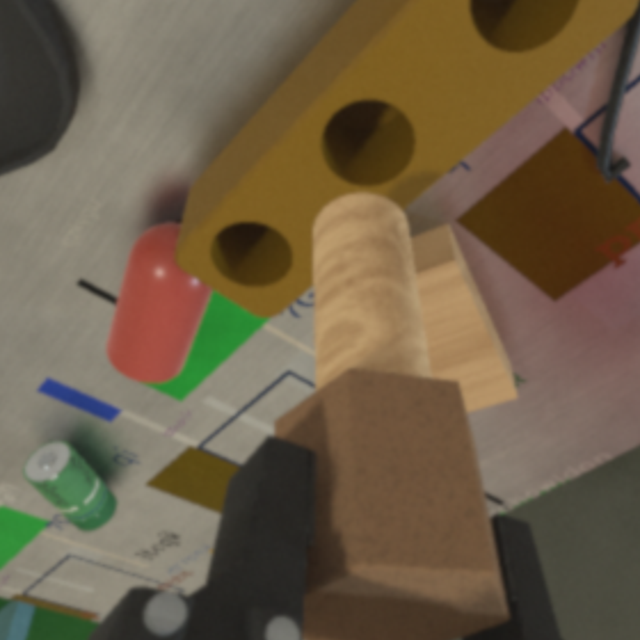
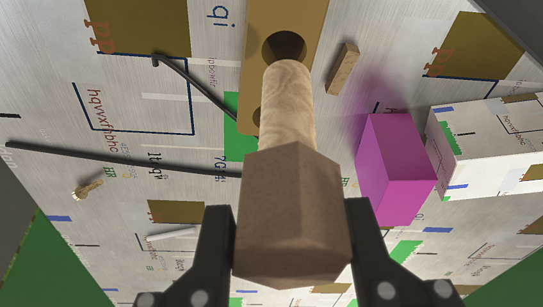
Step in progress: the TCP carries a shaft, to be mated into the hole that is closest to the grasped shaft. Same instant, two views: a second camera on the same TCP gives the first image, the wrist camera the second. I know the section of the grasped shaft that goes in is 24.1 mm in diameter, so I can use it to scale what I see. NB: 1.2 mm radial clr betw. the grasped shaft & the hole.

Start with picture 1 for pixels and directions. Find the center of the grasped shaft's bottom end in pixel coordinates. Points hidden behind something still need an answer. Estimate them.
(360, 233)
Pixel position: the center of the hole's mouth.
(368, 145)
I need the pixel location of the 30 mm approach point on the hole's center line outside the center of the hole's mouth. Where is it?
(372, 207)
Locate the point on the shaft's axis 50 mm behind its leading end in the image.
(374, 387)
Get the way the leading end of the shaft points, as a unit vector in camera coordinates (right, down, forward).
[-0.05, -0.78, 0.63]
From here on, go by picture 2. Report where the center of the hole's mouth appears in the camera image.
(284, 51)
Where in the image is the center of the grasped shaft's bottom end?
(286, 79)
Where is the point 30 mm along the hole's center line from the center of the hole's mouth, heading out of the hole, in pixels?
(286, 83)
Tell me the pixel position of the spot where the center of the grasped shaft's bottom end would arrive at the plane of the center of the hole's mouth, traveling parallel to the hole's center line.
(283, 42)
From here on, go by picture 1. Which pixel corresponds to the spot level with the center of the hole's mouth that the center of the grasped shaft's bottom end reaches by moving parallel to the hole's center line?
(357, 160)
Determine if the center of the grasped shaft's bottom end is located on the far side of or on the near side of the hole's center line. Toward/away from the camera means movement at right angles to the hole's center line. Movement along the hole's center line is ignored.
Far side
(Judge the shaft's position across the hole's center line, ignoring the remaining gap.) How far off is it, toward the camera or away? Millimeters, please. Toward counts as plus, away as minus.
-4.6 mm
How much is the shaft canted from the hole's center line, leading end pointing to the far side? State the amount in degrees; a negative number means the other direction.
-1.9
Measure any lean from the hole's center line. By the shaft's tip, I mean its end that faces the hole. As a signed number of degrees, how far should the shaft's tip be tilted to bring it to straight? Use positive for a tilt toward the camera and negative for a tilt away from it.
-1.9°
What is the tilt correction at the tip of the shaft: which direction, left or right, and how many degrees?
Right, 1.7°
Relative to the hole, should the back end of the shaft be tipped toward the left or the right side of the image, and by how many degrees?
Toward the left side, 1.7 degrees
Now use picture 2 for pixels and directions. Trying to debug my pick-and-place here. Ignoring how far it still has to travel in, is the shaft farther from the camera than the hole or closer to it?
Closer
